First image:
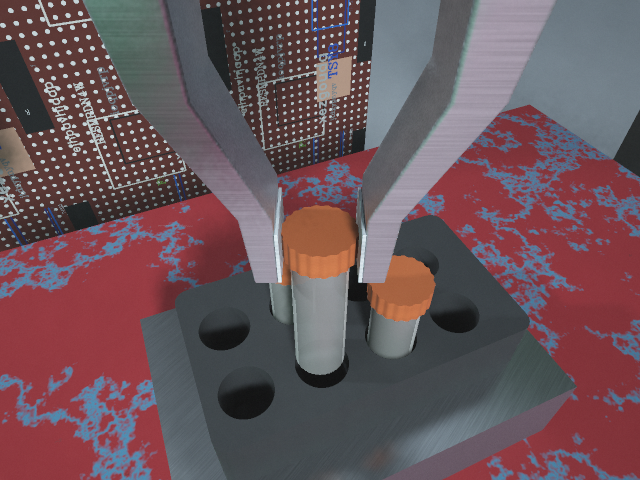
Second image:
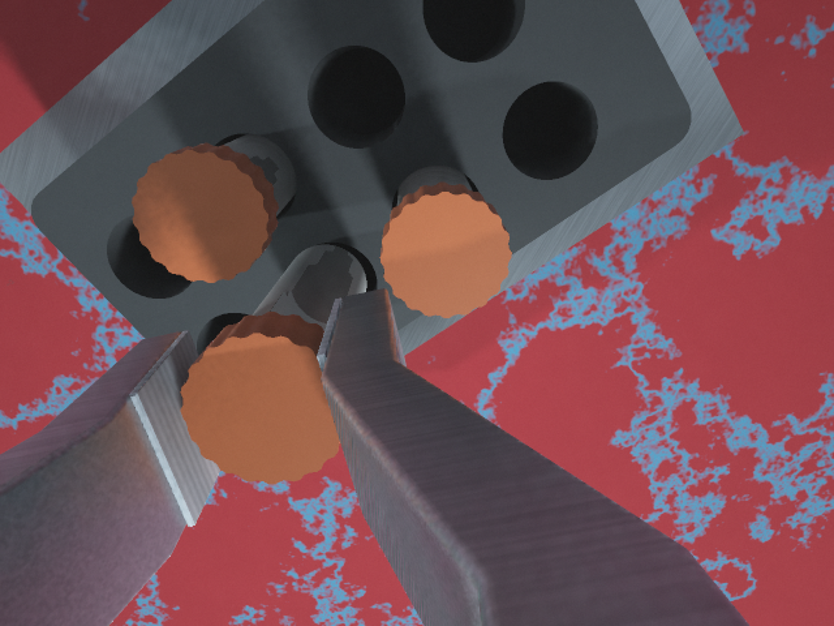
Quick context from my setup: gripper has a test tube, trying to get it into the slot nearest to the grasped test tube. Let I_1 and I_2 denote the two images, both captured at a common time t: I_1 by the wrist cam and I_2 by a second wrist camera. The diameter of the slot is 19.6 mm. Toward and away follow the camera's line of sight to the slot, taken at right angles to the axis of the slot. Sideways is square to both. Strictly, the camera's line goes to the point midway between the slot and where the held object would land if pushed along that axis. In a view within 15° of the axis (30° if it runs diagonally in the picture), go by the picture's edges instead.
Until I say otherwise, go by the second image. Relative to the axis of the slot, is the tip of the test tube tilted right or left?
right

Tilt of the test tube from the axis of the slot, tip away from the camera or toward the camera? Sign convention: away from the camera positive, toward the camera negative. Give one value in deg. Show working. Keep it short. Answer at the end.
Tip at [327, 282]
50 mm back along its center line: [280, 379]
If it were straight, that would be at [286, 396]
The difference has a component of 14.1 px toward the camera
At about 6.03 px/mm, that's 14.1 / 6.03 = 2.3 mm
Its tail end leans asin(2.3 / 50) = 3° that way, so its tip points away from the camera
Answer: 3

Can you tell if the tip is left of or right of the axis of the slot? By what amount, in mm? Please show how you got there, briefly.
Tip at [327, 282], slot at [333, 284]
Gap along the axis ≈ 2.6 mm
Pushed straight in, it lands at [328, 278]
Its miss has a component of 6.7 px left
Scale that way ≈ 4.51 px/mm
Offset = 6.7 / 4.51 = 1.5 mm
Answer: left, 1.5 mm

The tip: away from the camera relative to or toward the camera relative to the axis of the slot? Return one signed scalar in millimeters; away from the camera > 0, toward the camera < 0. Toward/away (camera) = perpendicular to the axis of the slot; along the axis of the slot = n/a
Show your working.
The second image: tip at [327, 282], slot at [333, 284]
The first image: tip at [319, 354], slot at [321, 362]
Let g be the gap along the axis, d the offset away from the second image's camera, and s the offset to the right in the second image
s ≈ -1.5 mm
In the second image it looks 0.0 mm out along the axis: 0.35 g + 0.94 d + 0.01 s = 0.0
In the first image it looks 2.7 mm out along the axis: 0.5 g - 0.73 d - 0.47 s = 2.7
Solving: g = 2.6 mm, d = -1.0 mm
Answer: -1.0
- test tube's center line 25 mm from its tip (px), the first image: [319, 310]
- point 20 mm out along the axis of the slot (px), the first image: [322, 331]
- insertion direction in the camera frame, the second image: [-0.01, -0.38, 0.93]
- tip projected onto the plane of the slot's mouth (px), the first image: [319, 358]

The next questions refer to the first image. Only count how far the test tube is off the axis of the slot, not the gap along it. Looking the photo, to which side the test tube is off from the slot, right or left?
Left

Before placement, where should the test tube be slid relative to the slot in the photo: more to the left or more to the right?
It should be slid more to the right.

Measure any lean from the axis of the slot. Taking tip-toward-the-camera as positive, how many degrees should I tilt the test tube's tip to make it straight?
-3 degrees

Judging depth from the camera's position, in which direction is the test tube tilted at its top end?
Away from the camera's position

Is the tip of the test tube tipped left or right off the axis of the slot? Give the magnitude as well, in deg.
0 degrees
